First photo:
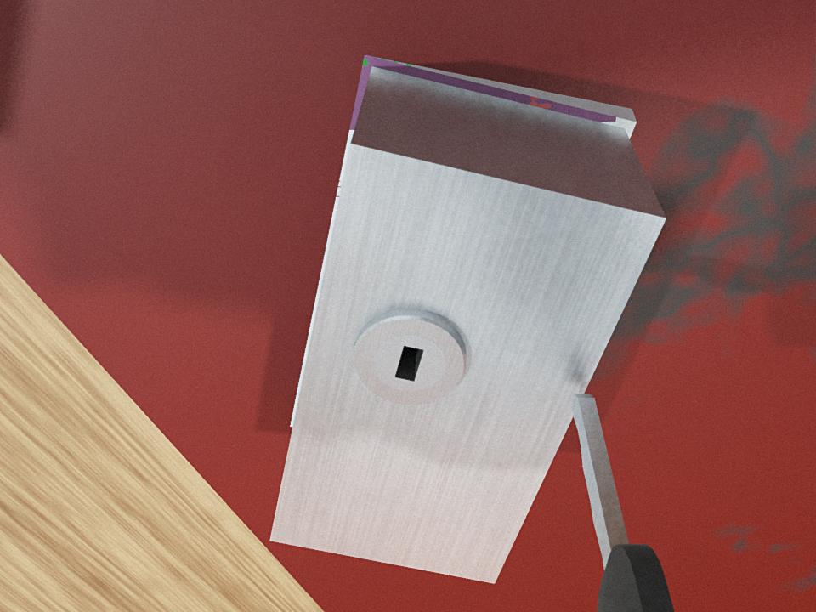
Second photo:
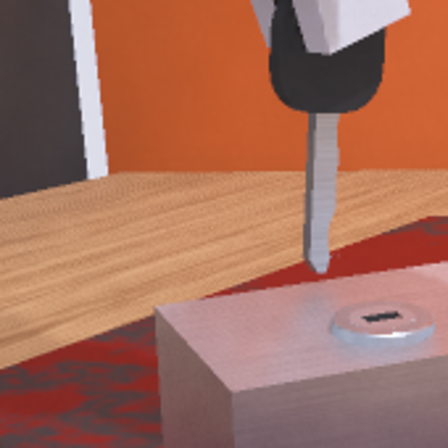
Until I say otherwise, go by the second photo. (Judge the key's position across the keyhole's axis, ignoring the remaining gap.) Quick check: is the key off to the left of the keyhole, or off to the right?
It's off to the left.

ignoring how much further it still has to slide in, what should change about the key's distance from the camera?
make it closer

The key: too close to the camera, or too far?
Too far

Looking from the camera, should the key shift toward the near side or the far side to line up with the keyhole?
Near side

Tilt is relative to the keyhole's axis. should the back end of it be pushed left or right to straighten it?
left

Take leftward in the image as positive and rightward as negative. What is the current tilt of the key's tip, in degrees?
4°

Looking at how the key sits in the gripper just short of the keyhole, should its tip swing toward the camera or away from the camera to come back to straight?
Its tip should swing 6° away from the camera.

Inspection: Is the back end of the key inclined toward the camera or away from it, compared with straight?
The back end is inclined 6° away from the camera.
